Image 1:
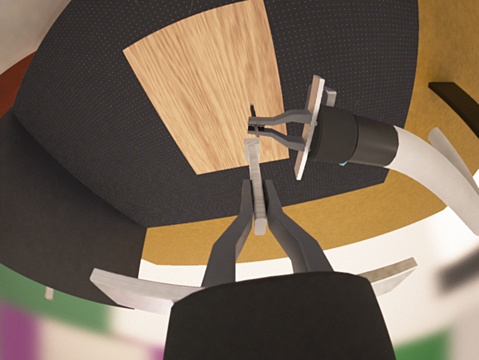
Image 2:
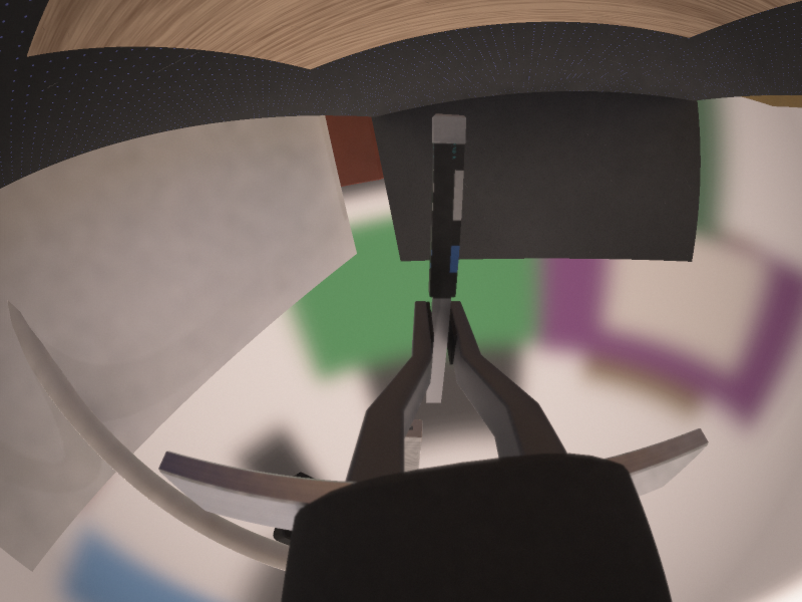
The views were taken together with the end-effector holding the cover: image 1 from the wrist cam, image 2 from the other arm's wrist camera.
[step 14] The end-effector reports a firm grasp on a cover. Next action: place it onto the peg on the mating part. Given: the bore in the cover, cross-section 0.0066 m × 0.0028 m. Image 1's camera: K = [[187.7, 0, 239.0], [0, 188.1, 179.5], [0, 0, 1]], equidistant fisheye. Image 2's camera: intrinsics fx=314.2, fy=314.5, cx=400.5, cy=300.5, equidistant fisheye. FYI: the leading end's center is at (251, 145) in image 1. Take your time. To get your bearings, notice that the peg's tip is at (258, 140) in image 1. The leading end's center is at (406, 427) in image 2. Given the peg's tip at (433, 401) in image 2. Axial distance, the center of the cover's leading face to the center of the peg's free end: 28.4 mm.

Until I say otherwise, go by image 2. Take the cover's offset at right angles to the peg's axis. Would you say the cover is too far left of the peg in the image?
Yes
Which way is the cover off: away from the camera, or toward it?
away
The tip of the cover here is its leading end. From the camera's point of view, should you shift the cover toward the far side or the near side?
The near side
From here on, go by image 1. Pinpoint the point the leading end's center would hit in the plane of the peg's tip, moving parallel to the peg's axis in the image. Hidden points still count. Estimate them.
(249, 130)
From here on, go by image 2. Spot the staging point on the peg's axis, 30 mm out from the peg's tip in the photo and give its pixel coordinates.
(429, 444)
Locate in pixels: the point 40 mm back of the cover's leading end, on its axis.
(405, 469)
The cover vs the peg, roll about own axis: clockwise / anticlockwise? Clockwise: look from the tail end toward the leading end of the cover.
Anticlockwise
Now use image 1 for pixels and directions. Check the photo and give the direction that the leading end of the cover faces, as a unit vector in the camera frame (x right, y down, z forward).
[-0.01, -0.66, 0.75]
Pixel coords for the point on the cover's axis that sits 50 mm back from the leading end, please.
(256, 186)
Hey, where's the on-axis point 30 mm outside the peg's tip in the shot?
(261, 157)
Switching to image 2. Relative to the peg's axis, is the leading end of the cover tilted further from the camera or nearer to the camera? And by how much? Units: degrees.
0°
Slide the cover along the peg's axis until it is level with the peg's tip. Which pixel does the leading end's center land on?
(407, 386)
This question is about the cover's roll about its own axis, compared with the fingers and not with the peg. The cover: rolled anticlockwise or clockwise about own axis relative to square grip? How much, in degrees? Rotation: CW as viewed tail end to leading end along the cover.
Anticlockwise, 4°
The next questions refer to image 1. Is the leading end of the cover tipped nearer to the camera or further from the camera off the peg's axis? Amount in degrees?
0°
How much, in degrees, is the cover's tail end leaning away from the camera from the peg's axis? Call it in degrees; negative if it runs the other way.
0
